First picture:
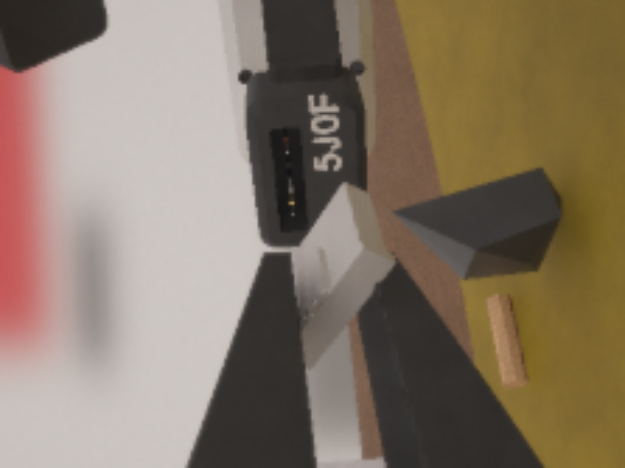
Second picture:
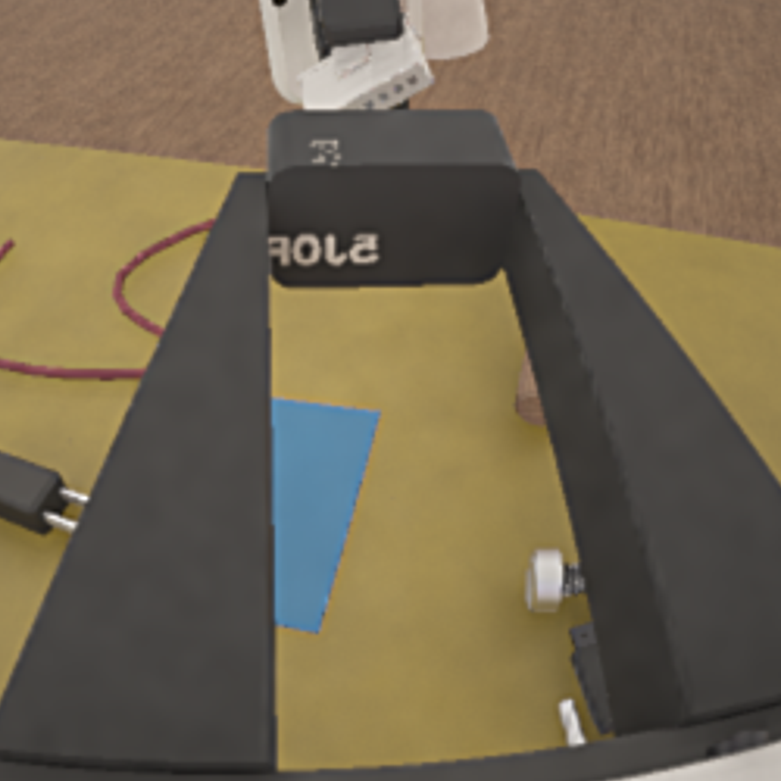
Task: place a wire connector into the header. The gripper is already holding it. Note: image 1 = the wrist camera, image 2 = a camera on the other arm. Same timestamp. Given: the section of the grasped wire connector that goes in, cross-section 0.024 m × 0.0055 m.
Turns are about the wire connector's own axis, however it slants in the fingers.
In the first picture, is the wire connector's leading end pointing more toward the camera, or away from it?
away
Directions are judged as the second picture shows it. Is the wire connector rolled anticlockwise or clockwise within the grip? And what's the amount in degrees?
anticlockwise, 26°
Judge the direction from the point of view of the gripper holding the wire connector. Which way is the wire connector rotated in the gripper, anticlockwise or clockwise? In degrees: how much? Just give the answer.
clockwise, 26°
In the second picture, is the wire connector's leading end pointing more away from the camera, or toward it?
toward
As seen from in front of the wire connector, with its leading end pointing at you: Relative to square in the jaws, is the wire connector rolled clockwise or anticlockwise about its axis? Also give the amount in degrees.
anticlockwise, 26°
